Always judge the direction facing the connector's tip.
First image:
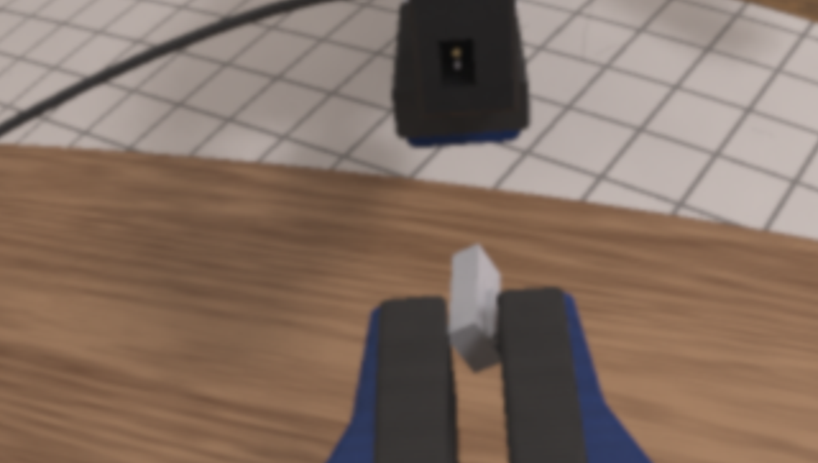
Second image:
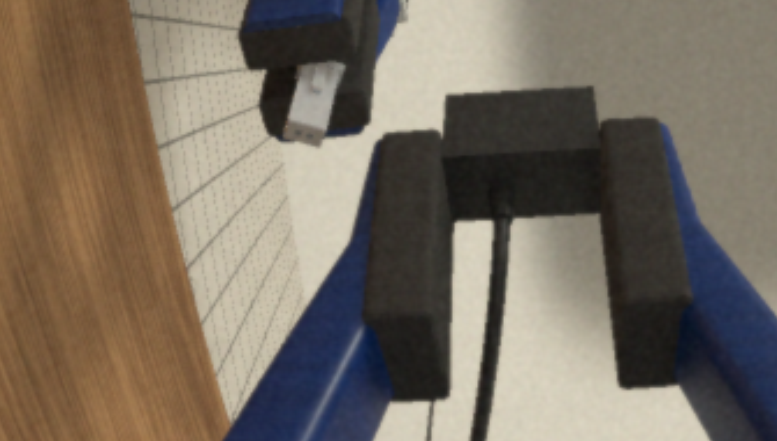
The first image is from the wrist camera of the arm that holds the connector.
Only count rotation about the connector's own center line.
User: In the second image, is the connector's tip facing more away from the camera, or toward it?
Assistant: Toward
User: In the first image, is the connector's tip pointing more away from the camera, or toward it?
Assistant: Away
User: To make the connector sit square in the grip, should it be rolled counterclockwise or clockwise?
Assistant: Counterclockwise
